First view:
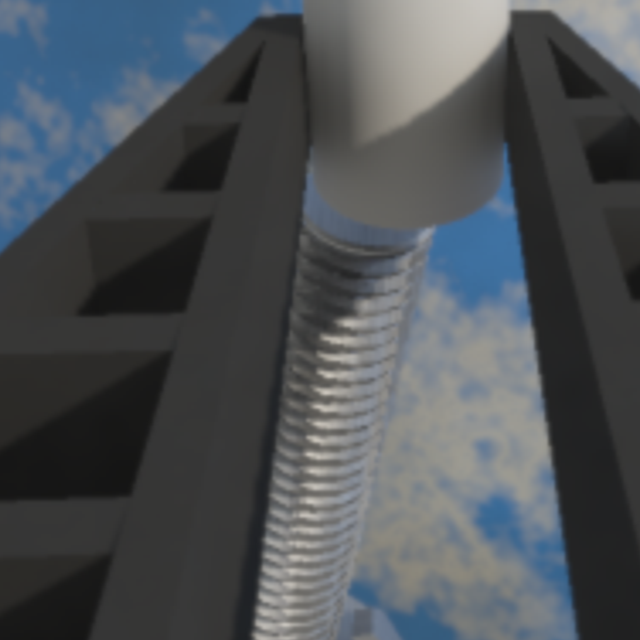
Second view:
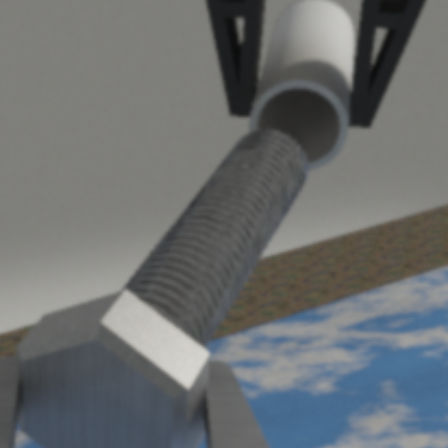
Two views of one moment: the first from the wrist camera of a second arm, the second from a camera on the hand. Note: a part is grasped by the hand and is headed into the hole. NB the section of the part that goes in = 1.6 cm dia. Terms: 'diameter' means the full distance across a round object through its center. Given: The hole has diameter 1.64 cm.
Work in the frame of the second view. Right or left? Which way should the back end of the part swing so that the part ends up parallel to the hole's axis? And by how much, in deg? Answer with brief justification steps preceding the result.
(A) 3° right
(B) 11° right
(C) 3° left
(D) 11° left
Leading end at [270, 164]
50 mm back along its center line: [186, 285]
If it were straight, that would be at [244, 291]
The difference has a component of 59.0 px left
At about 6.26 px/mm, that's 59.0 / 6.26 = 9.4 mm
Its back end leans asin(9.4 / 50) = 11° that way, so its leading end points right
Final answer: B
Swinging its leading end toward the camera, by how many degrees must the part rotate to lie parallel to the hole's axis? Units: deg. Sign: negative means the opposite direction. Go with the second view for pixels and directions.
-1
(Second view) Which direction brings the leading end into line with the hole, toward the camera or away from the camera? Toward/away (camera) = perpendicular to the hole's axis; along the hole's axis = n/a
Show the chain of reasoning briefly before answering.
The second view: leading end at [270, 164], hole at [298, 127]
The first view: leading end at [367, 201], hole at [408, 169]
Let g be the gap along the axis, d the offset away from the second view's camera, and s the offset to the right in the second view
s ≈ -4.1 mm
In the second view it looks 8.0 mm out along the axis: 0.38 g + 0.93 d + 0.02 s = 8.0
In the first view it looks 3.4 mm out along the axis: 0.82 g - 0.57 d - 0.04 s = 3.4
Solving: g = 7.8 mm, d = 5.5 mm
Final answer: Toward
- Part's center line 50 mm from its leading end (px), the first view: [303, 513]
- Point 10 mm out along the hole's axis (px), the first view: [409, 247]
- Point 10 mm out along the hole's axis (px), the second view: [295, 146]
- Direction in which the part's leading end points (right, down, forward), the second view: [0.38, -0.46, 0.80]
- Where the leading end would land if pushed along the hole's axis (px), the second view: [273, 149]
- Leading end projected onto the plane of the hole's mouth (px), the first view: [365, 141]
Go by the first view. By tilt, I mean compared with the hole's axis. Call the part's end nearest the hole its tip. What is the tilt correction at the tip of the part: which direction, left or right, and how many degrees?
Left, 11°
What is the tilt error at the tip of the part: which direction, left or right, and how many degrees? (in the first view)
Right, 11°
